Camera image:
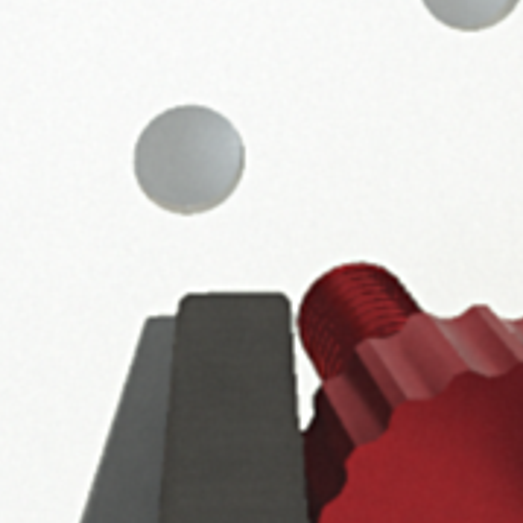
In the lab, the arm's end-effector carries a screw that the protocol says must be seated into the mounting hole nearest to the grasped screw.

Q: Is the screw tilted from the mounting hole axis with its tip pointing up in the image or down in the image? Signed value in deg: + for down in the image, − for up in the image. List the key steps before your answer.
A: Tip at [352, 316]
20 mm back along its center line: [442, 453]
If it were straight, that would be at [415, 429]
The difference has a component of 26.2 px down in the image
At about 17.7 px/mm, that's 26.2 / 17.7 = 1.5 mm
Its rear end leans asin(1.5 / 20) = 4° that way, so its tip points up in the image
Answer: -4
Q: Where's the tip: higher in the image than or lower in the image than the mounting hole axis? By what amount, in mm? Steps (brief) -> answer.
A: Tip at [352, 316], mounting hole at [189, 160]
Gap along the axis ≈ 27.8 mm
Pushed straight in, it lands at [292, 210]
Its miss has a component of 53.8 px down in the image
Scale that way ≈ 12.29 px/mm
Offset = 53.8 / 12.29 = 4.4 mm
Answer: 4.4 mm lower
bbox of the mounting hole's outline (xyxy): [132, 104, 245, 215]
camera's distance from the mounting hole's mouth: 14.4 cm
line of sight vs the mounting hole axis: 14°
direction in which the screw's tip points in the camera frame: [-0.22, -0.19, 0.96]
